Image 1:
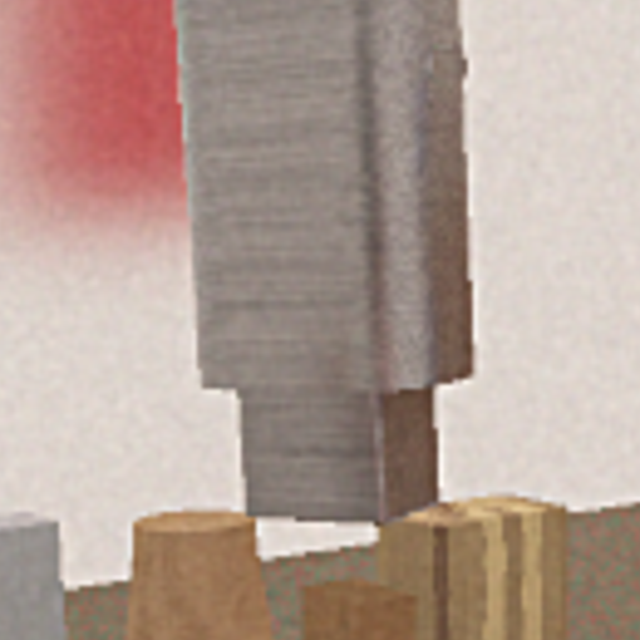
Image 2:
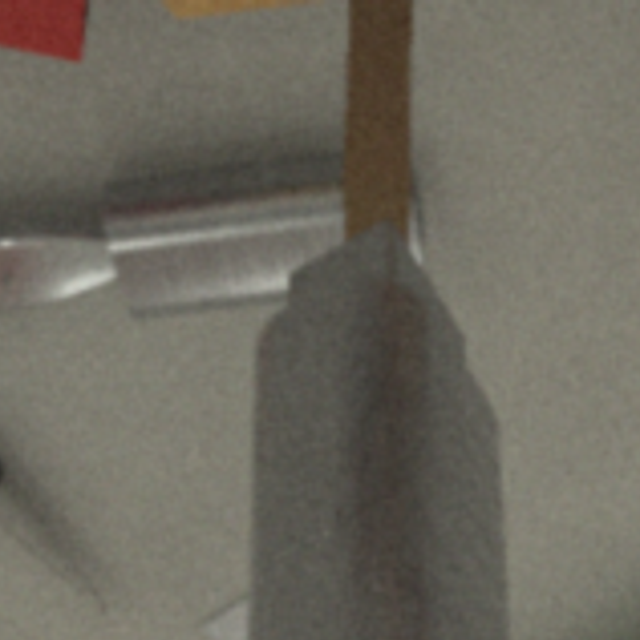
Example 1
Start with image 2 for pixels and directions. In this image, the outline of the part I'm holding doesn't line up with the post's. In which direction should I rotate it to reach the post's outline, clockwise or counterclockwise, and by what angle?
Clockwise, 30°.

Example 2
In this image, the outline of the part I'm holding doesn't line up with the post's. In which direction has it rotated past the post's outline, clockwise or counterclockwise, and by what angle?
Counterclockwise, 30°.

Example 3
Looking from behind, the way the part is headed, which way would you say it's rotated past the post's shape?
Counterclockwise.

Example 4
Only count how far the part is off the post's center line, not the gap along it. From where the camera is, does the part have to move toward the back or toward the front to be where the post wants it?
front

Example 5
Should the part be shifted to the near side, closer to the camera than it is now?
Yes
